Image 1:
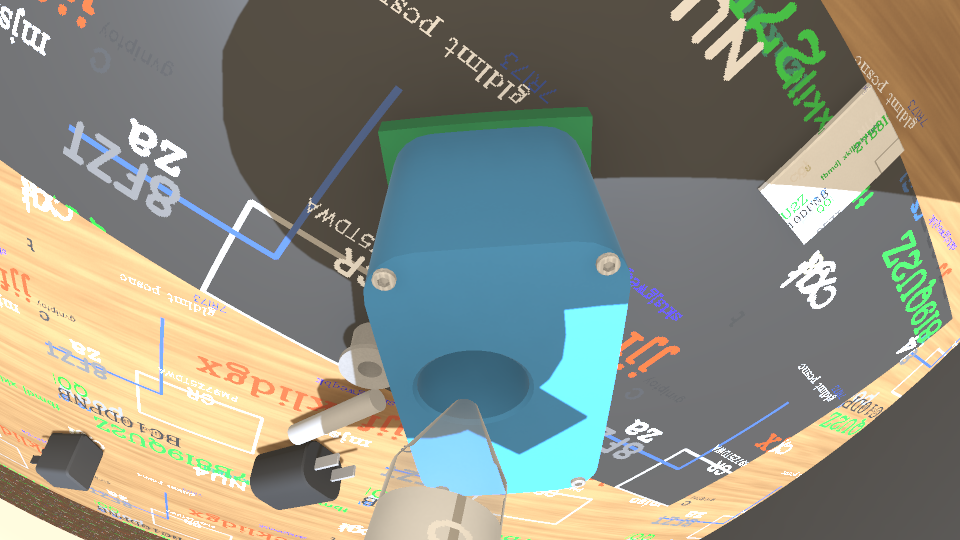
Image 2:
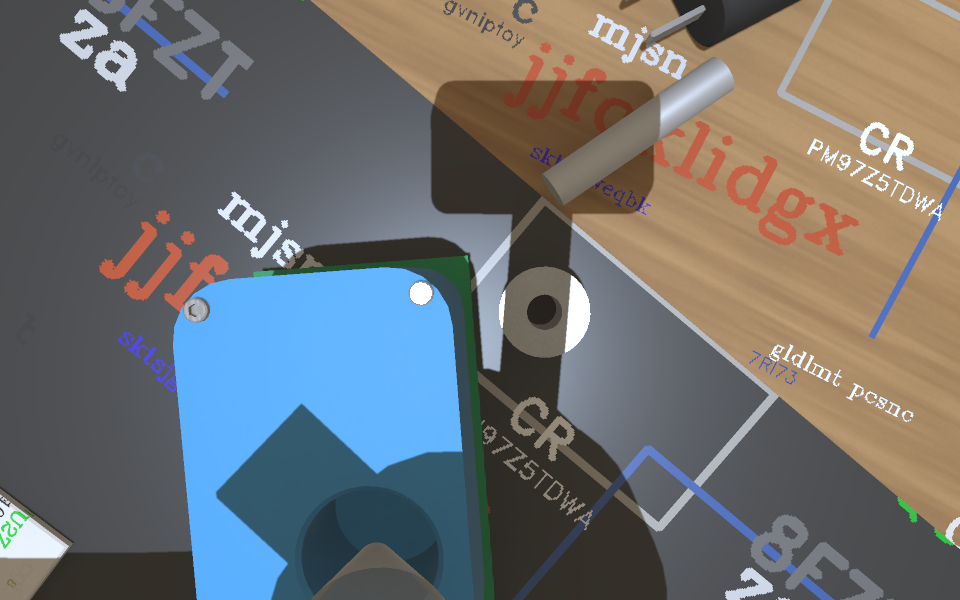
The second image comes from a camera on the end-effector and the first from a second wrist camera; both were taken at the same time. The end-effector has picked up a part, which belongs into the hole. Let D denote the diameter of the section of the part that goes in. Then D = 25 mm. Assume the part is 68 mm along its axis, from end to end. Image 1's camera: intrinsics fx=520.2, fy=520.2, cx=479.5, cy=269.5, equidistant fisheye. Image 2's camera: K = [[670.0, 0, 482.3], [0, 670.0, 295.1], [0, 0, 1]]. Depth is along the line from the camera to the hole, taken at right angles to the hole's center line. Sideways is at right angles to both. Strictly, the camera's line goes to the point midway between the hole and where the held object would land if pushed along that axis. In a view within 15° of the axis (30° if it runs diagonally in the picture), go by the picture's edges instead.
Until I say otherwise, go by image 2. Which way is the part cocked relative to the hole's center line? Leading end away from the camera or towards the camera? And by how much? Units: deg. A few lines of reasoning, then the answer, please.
Leading end at (375, 557)
10 mm back along its center line: (375, 589)
If it were straight, that would be at (365, 581)
The difference has a component of 4.6 px away from the camera
At about 5.57 px/mm, that's 4.6 / 5.57 = 0.8 mm
Its tail end leans asin(0.8 / 10) = 5° that way, so its leading end points towards the camera
So: 5 degrees towards
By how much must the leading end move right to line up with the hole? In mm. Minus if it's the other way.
-1.0
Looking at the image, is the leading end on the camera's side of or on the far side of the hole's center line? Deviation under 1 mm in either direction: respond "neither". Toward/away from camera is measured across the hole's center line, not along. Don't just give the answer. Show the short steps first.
Image 2: leading end at (375, 557), hole at (369, 559)
Image 1: leading end at (465, 408), hole at (473, 390)
Let g be the gap along the axis, d the offset away from image 2's camera, and s the offset to the right in image 2
s ≈ 1.0 mm
In image 2 it looks -0.9 mm out along the axis: 0.43 g + 0.9 d - 0.01 s = -0.9
In image 1 it looks 4.1 mm out along the axis: 0.79 g - 0.57 d - 0.23 s = 4.1
Solving: g = 3.5 mm, d = -2.7 mm
So: camera's side
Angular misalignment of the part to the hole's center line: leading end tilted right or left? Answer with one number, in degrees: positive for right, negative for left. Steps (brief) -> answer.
Leading end at (375, 557)
10 mm back along its center line: (375, 589)
If it were straight, that would be at (365, 581)
The difference has a component of 12.0 px right
At about 5.69 px/mm, that's 12.0 / 5.69 = 2.1 mm
Its tail end leans asin(2.1 / 10) = 12° that way, so its leading end points left
So: -12
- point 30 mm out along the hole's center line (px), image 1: (475, 503)
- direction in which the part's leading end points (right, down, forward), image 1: [0.14, -0.49, 0.86]
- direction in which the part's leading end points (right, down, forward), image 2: [-0.15, -0.20, 0.97]
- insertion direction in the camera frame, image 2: [0.01, -0.04, 1.00]
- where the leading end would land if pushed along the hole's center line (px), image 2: (378, 549)
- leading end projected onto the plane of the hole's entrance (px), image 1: (465, 396)
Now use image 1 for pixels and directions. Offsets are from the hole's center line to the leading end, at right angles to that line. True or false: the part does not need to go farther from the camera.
True
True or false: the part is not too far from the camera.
False
